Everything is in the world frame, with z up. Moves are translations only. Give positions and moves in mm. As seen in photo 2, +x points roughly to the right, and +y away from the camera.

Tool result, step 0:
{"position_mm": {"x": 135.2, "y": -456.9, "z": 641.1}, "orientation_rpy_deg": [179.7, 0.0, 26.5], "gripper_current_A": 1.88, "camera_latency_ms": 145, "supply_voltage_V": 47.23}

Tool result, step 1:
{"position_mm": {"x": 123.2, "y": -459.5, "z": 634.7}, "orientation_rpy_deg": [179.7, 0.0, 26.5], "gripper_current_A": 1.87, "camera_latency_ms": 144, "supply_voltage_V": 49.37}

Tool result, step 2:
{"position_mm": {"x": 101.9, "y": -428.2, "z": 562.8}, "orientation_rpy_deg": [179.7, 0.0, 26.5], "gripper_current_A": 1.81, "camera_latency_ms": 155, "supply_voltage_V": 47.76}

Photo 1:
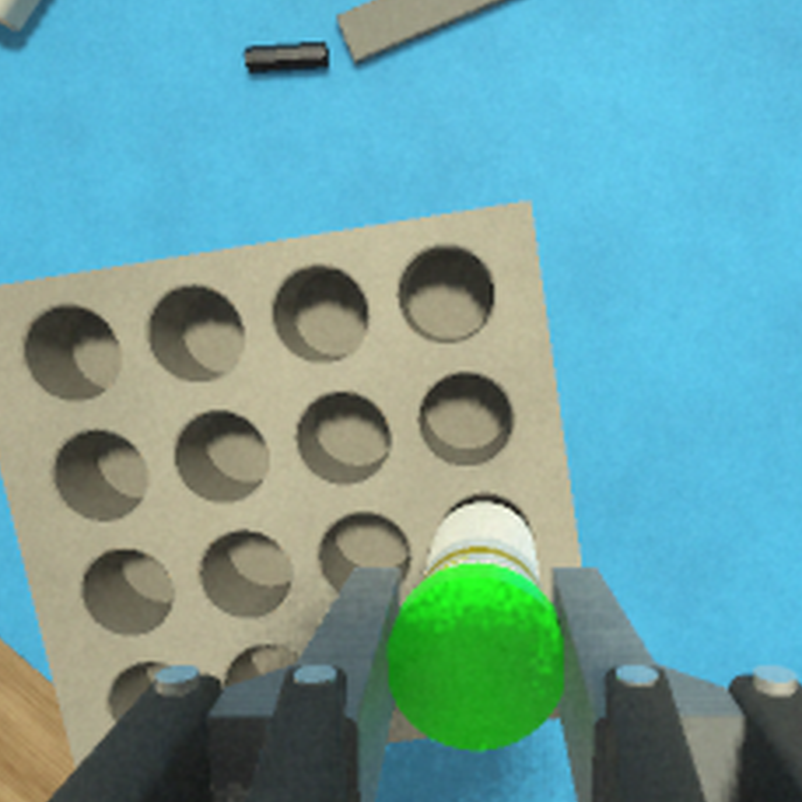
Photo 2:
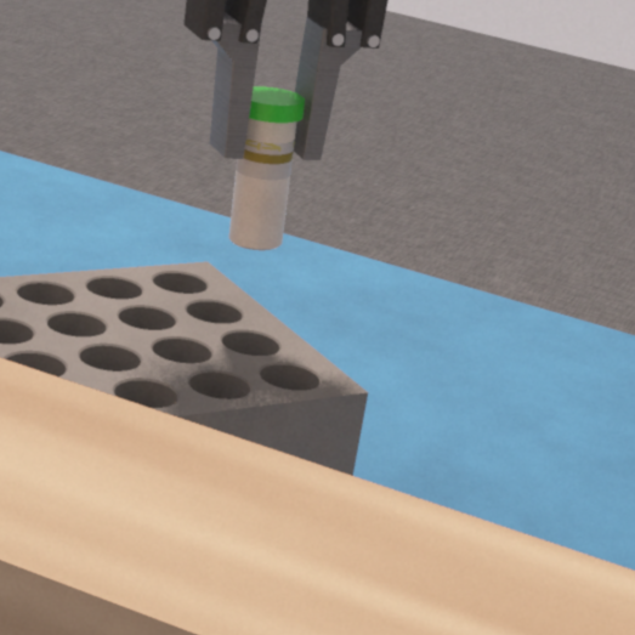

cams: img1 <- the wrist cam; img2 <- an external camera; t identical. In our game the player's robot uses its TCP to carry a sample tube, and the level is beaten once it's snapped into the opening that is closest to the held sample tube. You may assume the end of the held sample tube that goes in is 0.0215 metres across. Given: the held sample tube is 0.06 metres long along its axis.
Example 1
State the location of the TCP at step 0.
{"x": 135.2, "y": -456.9, "z": 641.1}

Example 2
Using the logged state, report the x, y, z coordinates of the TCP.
{"x": 101.9, "y": -428.2, "z": 562.8}

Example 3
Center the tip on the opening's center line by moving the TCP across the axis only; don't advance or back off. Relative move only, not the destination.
{"x": 4.8, "y": -7.8, "z": 0.0}
